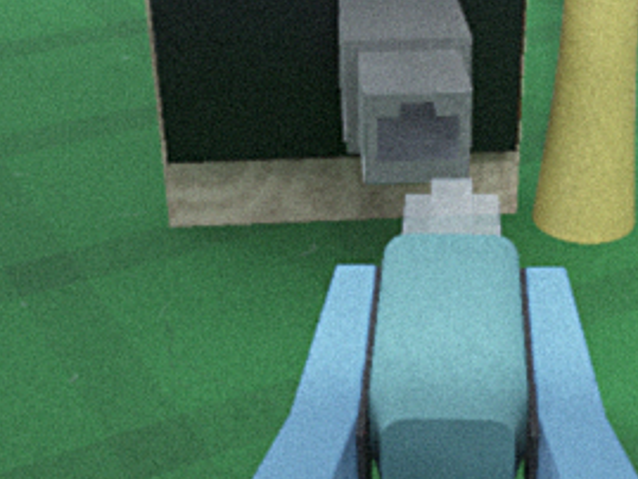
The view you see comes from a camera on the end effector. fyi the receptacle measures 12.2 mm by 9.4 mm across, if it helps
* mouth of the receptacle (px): (417, 138)
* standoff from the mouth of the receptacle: 29.1 mm
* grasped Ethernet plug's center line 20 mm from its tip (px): (450, 301)
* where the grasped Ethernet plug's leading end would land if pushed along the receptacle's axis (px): (427, 122)
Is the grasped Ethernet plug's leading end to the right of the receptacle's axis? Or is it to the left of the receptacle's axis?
right
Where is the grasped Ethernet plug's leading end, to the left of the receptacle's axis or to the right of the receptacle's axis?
right
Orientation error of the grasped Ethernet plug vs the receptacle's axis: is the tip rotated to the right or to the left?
right
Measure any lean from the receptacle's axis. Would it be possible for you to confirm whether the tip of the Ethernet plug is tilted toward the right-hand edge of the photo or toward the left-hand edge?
It is tilted toward the right-hand edge.
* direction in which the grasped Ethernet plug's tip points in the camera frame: [0.02, -0.52, 0.85]
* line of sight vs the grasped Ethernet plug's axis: 28.7 deg
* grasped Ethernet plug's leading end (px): (451, 216)
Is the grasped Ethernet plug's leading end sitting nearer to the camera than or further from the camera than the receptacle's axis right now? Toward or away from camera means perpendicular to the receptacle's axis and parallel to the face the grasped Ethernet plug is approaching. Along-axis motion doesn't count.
nearer
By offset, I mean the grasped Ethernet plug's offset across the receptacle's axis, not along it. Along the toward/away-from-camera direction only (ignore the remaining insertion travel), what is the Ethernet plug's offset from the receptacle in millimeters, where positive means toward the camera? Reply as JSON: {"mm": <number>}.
{"mm": 2.2}
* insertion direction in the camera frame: [-0.11, -0.52, 0.85]
